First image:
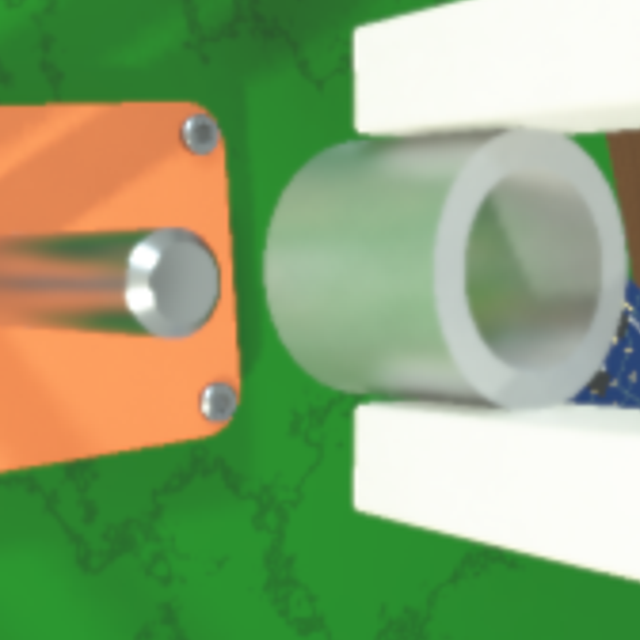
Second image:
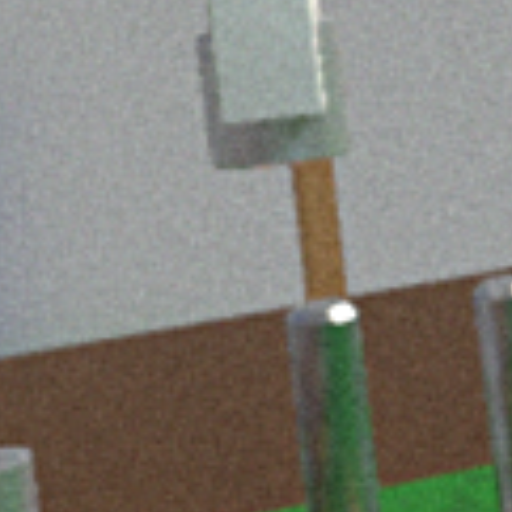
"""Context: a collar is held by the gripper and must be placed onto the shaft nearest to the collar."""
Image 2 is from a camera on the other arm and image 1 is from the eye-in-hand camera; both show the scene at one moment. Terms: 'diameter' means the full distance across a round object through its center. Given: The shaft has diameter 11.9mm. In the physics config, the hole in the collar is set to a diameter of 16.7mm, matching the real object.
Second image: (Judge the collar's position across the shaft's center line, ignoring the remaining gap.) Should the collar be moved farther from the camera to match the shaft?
Yes
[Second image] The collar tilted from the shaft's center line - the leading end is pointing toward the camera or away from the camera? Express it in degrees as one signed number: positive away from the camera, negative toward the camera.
-1
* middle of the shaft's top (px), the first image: (184, 283)
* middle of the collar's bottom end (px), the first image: (363, 267)
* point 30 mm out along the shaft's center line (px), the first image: (375, 285)
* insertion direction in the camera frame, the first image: [-0.57, 0.00, 0.82]
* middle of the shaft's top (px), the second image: (320, 305)
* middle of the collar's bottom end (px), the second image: (282, 157)
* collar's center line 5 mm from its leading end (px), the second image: (278, 126)
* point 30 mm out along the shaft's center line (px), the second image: (299, 119)
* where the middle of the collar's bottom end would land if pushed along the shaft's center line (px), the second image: (299, 309)
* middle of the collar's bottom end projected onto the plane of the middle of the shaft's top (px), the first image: (210, 267)
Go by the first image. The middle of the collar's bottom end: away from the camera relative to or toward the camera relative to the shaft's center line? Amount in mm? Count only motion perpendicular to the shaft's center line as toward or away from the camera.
away, 3 mm
